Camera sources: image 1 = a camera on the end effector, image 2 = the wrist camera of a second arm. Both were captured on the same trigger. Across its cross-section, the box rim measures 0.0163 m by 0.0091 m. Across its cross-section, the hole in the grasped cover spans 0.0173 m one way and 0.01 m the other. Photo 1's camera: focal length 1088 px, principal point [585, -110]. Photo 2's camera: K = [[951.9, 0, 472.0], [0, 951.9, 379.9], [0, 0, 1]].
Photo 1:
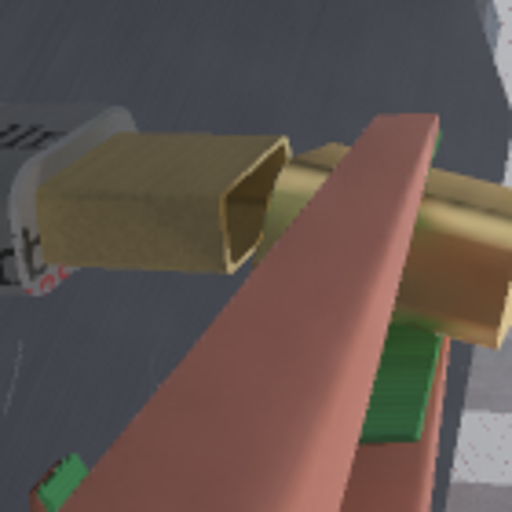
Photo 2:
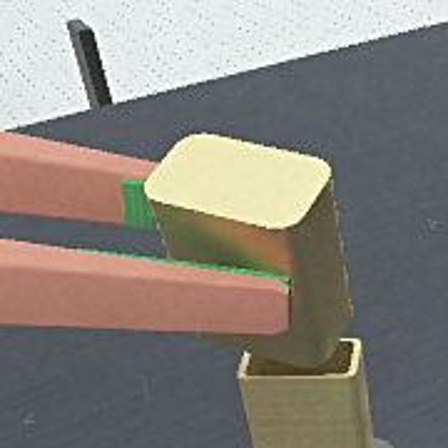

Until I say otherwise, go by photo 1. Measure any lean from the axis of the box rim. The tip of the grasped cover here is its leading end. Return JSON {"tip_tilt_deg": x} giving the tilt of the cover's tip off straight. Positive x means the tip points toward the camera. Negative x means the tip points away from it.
{"tip_tilt_deg": 7.8}
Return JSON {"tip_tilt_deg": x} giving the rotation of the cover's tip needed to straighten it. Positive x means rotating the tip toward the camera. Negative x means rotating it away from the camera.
{"tip_tilt_deg": -7.8}
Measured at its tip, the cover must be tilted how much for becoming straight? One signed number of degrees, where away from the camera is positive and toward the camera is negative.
+7.8°
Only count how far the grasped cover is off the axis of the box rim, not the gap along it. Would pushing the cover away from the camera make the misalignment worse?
No
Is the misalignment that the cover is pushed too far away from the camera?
No
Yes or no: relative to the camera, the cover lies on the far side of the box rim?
No
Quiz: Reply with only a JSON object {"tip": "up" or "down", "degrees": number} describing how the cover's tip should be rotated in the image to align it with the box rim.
{"tip": "down", "degrees": 11.8}
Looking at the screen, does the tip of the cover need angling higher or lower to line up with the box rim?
Lower
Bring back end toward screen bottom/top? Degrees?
Toward screen top, 11.8°
